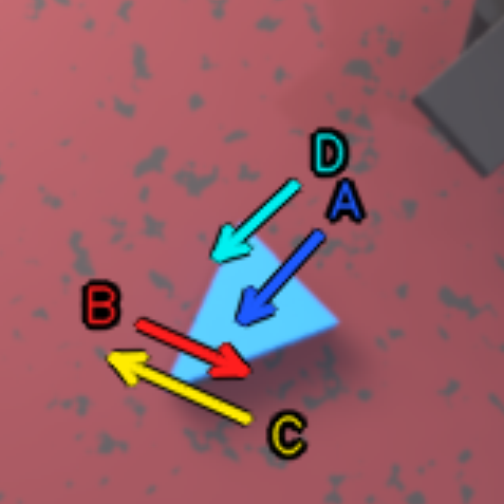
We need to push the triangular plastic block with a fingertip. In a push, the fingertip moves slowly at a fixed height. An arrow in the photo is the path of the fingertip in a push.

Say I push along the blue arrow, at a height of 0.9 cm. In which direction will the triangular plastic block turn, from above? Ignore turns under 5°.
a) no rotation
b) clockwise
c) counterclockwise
a
